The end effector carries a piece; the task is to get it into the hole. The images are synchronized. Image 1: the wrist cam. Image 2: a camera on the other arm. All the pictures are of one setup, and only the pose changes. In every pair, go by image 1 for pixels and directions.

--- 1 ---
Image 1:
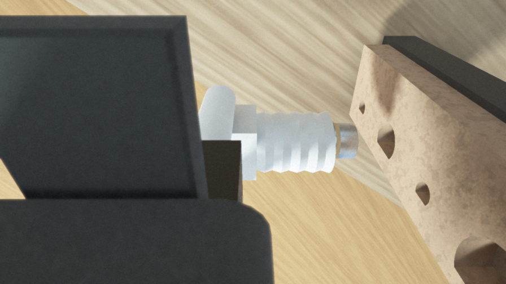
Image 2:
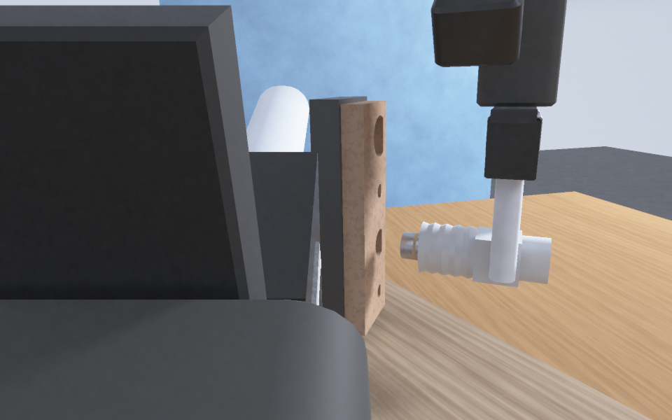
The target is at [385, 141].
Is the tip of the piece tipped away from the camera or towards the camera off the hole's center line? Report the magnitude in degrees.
0°

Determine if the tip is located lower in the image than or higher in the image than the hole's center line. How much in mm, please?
0.0 mm

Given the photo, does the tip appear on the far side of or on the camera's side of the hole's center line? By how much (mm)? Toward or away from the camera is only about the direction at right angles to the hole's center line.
0.0 mm
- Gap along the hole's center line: 15.3 mm

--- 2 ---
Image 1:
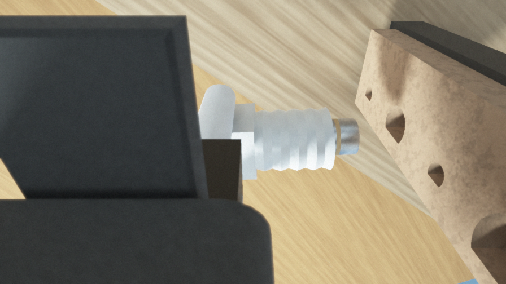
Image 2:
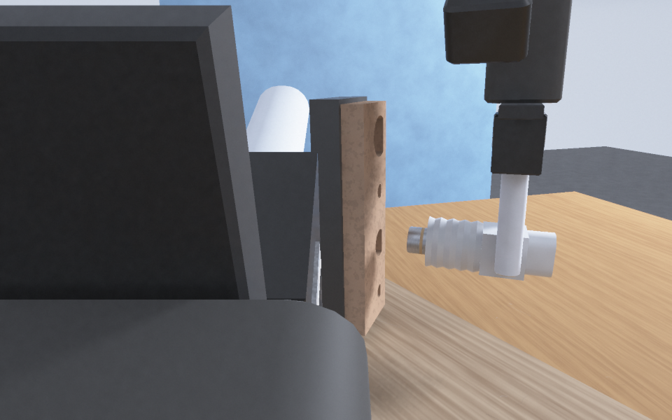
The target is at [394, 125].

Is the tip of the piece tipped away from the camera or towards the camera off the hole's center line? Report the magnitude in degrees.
Towards, 3°

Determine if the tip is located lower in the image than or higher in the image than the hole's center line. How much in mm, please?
Lower, 5.1 mm

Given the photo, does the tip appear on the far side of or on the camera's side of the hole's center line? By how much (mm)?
Far side, 0.1 mm
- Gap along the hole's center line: 17.9 mm

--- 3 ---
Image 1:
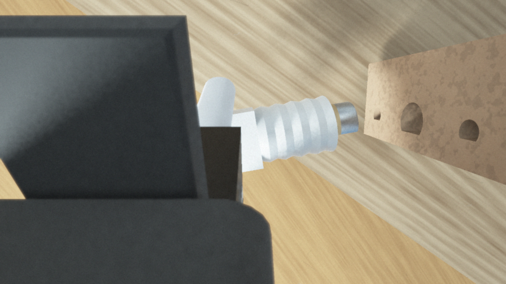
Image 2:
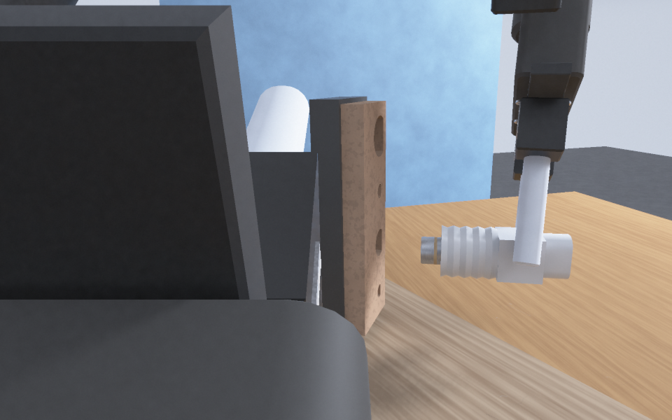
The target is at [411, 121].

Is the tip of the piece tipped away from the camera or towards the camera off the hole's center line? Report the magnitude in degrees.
0°

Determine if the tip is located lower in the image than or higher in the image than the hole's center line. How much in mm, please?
Higher, 1.2 mm

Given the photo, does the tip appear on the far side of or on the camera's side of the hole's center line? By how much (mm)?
Far side, 1.5 mm
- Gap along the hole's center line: 26.9 mm

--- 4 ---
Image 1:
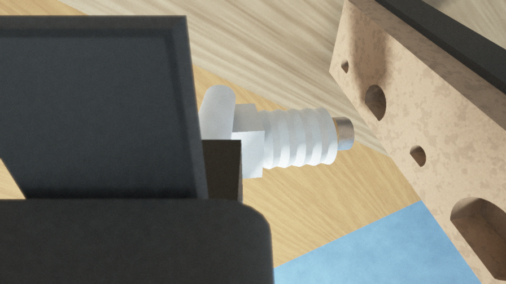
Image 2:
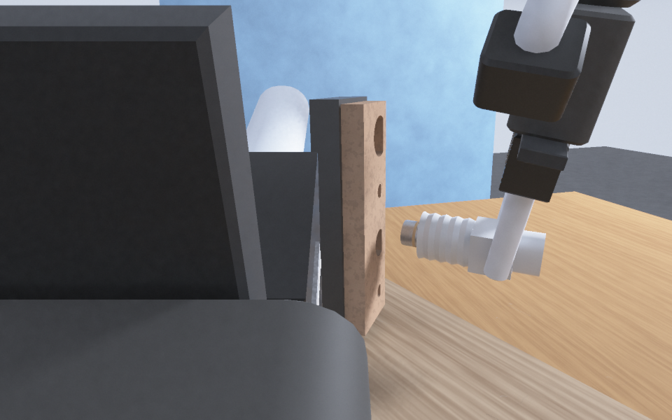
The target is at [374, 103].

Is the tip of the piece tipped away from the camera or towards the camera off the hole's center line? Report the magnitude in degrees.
Away, 1°

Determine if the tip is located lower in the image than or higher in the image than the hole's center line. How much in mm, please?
Lower, 12.6 mm

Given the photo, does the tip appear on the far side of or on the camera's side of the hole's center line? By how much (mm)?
Far side, 7.0 mm
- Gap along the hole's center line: 12.5 mm
